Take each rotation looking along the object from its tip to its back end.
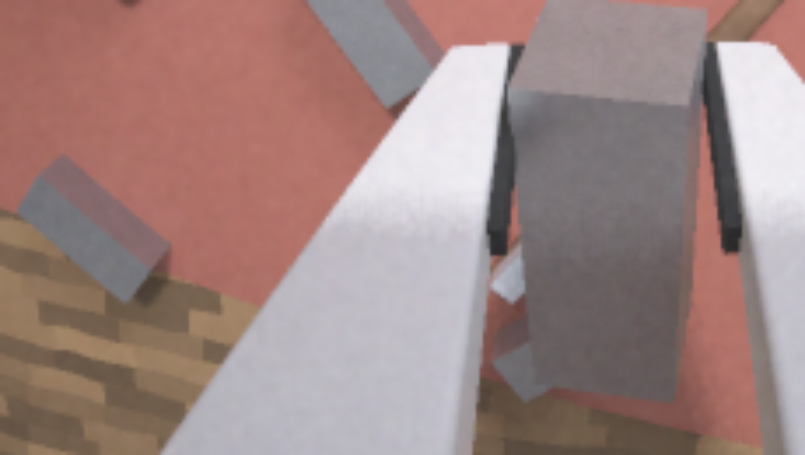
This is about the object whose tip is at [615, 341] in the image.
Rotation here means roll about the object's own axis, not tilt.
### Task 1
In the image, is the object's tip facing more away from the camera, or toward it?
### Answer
Away
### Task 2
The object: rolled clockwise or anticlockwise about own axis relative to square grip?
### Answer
Anticlockwise
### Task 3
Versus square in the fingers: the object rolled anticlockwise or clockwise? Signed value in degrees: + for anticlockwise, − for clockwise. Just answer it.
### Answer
10.4
